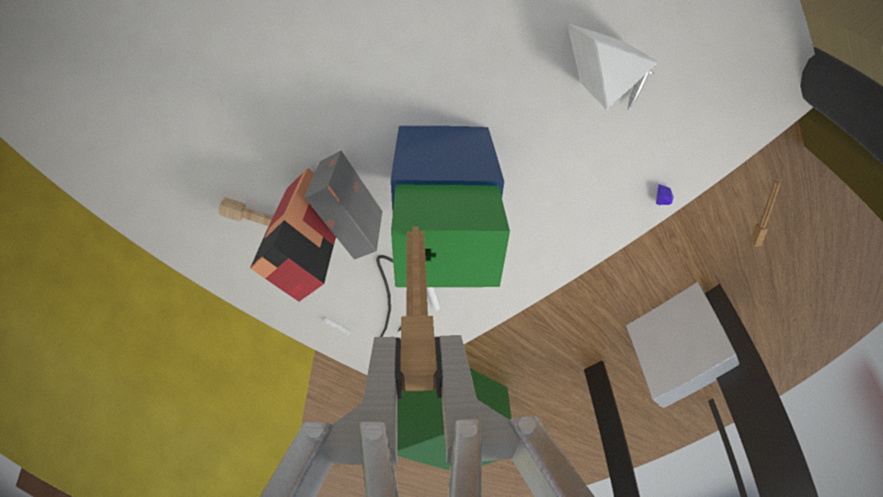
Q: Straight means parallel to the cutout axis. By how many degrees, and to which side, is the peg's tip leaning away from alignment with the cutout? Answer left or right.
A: 2 degrees, left

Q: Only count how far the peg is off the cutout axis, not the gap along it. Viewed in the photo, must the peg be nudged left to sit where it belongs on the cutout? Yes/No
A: No

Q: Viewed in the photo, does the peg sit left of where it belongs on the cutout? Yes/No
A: Yes

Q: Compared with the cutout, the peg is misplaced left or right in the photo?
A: Left

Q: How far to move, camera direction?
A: 15 mm away from the camera.

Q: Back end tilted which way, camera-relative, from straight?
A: Toward the camera.

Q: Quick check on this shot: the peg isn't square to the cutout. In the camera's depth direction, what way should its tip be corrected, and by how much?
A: Toward the camera, 5°

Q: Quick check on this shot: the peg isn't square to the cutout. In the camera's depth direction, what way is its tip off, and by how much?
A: Away from the camera, 5°
